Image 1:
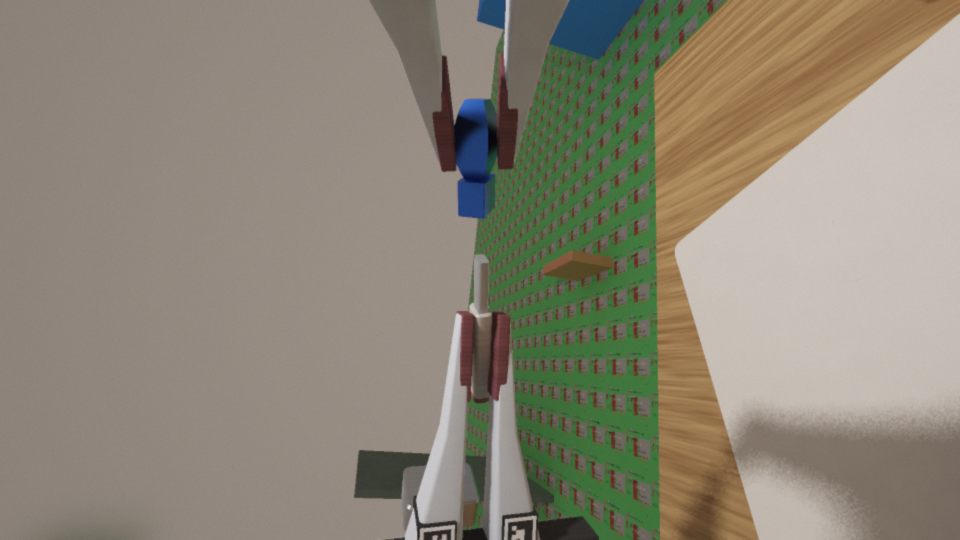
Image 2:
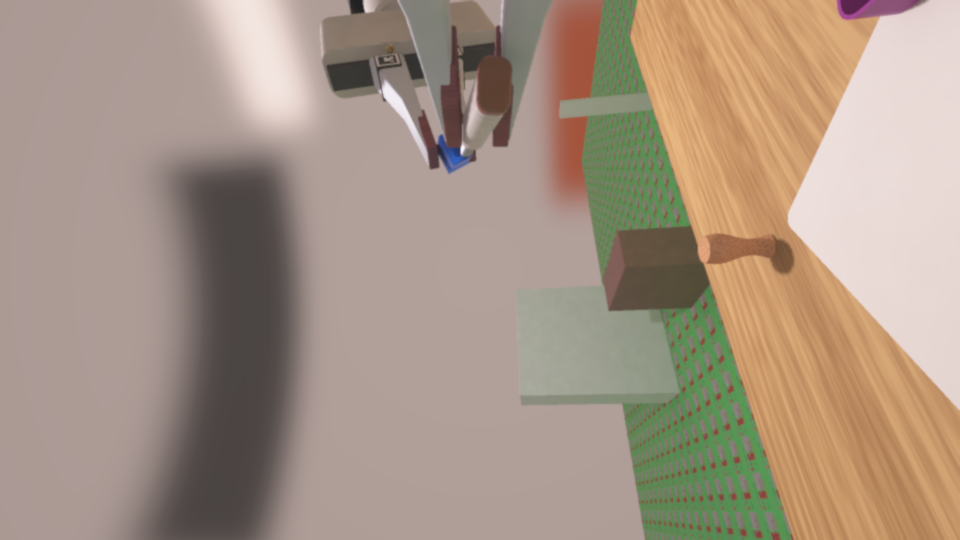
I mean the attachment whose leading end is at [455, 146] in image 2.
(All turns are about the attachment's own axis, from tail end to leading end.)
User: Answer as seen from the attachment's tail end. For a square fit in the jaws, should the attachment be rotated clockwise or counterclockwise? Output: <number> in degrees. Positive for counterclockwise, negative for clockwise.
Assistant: 17
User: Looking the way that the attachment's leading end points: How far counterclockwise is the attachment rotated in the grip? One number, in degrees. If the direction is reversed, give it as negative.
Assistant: -17
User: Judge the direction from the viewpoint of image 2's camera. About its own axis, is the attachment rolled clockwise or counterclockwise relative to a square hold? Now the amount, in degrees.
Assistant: counterclockwise, 17 degrees
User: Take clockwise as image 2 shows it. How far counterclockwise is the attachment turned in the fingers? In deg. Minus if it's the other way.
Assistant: 17
